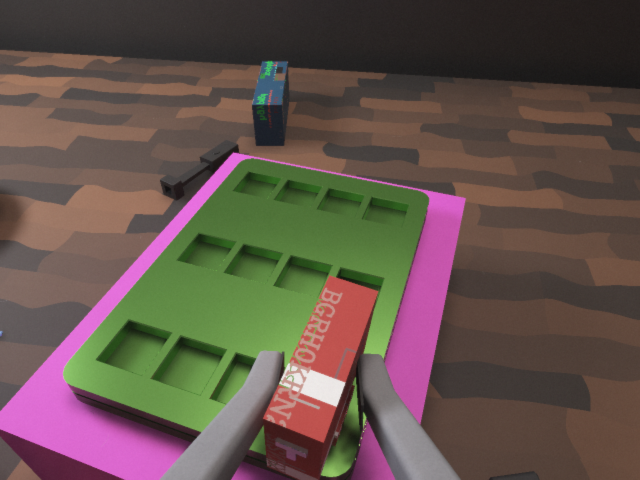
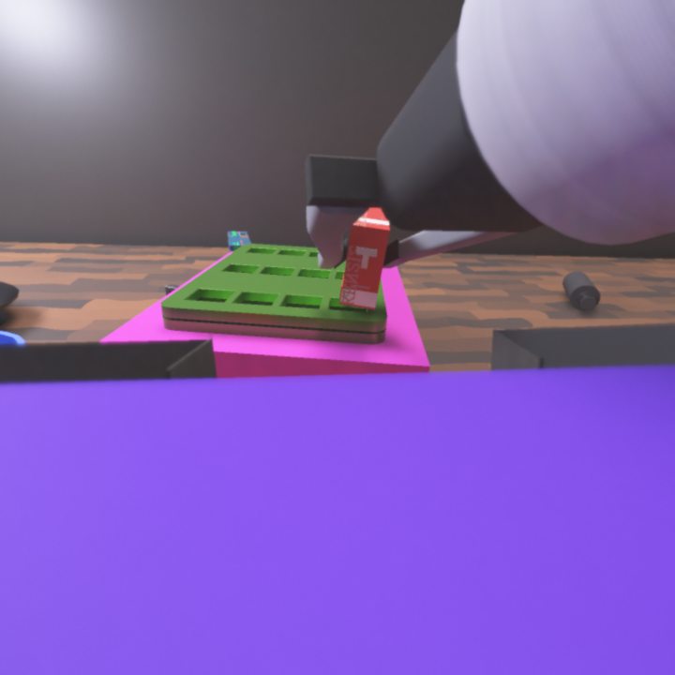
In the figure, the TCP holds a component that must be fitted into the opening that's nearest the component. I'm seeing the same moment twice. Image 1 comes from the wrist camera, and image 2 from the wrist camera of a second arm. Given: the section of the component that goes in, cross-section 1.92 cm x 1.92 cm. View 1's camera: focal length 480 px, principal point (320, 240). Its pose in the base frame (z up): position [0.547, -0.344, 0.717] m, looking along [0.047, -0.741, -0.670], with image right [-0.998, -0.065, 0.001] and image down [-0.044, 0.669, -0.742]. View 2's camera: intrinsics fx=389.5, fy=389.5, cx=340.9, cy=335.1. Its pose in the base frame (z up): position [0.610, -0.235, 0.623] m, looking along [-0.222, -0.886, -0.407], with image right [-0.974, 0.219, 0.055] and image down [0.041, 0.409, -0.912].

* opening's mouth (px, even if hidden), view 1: (311, 402)
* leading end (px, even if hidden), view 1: (318, 412)
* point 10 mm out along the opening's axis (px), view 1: (311, 388)
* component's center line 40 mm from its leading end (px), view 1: (325, 357)
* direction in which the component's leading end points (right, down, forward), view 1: [-0.05, 0.68, 0.73]
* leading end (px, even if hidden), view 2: (357, 300)
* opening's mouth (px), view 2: (348, 304)
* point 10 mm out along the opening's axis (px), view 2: (349, 287)
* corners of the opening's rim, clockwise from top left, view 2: (330, 296), (367, 299), (367, 312), (328, 309)
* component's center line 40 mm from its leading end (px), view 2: (369, 227)
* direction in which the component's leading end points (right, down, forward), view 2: [-0.13, 0.87, 0.47]
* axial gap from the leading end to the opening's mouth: 4 mm
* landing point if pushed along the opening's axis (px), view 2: (356, 307)
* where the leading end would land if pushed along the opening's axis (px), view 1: (318, 418)

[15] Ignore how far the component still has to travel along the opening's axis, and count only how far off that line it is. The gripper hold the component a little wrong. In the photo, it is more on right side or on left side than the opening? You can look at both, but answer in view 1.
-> Right side

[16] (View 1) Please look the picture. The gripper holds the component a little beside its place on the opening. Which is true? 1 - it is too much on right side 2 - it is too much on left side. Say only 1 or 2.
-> 1

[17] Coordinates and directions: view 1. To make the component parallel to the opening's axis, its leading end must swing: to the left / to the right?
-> right

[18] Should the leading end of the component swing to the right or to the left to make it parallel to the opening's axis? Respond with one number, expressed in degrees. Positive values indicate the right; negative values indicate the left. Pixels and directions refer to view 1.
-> 2.9

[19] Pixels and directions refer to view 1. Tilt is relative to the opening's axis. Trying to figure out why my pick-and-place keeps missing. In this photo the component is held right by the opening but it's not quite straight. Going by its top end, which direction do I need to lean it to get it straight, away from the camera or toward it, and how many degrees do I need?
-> Away from the camera, 5.3°

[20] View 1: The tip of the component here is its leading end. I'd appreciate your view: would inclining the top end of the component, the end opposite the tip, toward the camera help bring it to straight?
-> No

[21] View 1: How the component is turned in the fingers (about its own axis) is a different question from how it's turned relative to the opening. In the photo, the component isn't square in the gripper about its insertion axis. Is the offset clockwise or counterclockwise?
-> Clockwise

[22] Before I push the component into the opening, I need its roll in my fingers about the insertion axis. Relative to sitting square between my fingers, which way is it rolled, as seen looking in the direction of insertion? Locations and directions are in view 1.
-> Clockwise

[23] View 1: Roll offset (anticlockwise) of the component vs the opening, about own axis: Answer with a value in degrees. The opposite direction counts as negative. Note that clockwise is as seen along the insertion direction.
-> -1.2

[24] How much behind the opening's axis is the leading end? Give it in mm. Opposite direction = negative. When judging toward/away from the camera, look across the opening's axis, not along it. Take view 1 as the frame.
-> -6

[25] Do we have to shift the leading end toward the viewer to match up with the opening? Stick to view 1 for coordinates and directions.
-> no

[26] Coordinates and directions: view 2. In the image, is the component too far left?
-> No

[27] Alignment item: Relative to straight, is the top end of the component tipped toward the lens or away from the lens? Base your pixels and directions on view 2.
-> The top end is tipped 4.0° toward the lens.

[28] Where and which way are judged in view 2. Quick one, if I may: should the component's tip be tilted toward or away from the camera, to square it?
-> Toward
